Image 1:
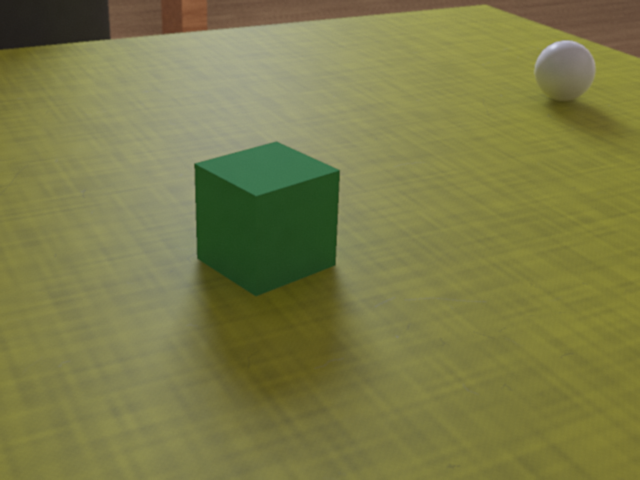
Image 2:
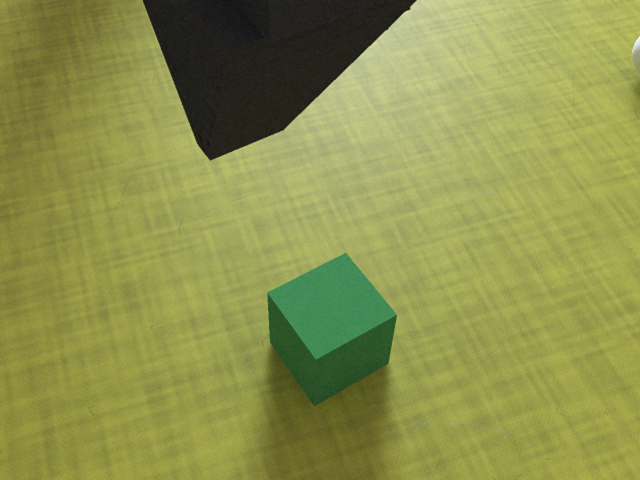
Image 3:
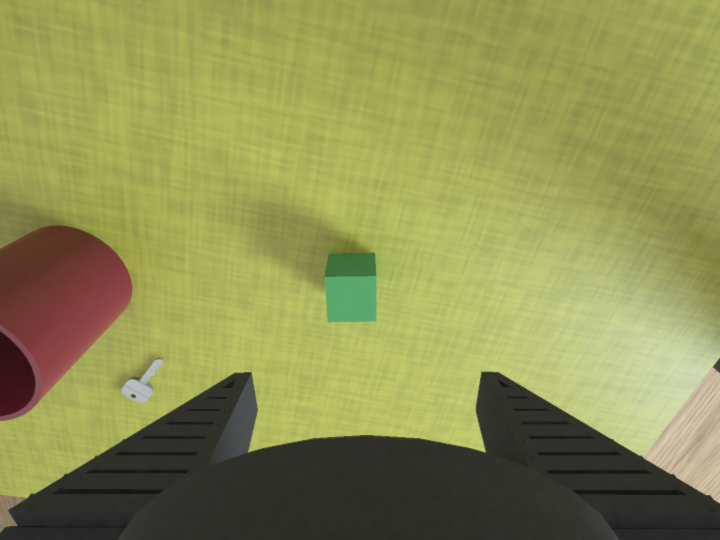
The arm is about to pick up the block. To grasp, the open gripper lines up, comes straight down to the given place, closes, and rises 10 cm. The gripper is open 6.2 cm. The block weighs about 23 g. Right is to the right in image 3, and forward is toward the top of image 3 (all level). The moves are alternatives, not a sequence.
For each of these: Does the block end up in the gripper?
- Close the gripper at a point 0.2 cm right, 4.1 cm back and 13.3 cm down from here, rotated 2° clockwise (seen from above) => Yes.
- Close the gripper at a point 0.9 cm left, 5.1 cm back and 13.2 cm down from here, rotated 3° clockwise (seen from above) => Yes.
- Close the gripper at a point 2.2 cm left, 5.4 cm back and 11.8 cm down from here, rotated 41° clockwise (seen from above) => No.
